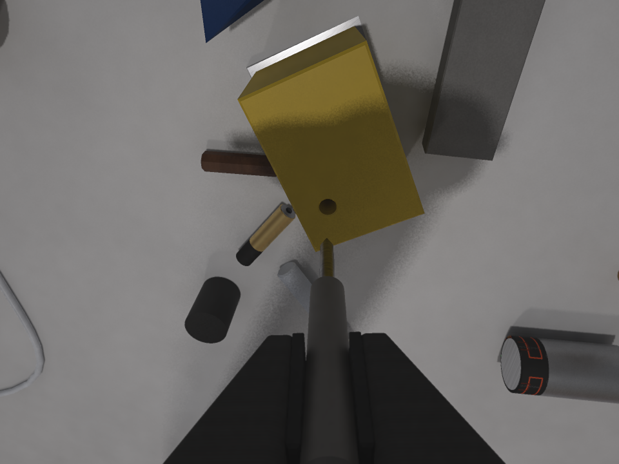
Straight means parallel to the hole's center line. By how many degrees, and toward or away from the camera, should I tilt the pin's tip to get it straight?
8 degrees, toward the camera.
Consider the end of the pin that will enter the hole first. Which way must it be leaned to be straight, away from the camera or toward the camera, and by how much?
Toward the camera, 8°
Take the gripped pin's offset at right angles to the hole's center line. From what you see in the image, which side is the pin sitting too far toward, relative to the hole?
The left
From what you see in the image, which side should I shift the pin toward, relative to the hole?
The right
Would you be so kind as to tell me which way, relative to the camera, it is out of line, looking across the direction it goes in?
Toward the camera
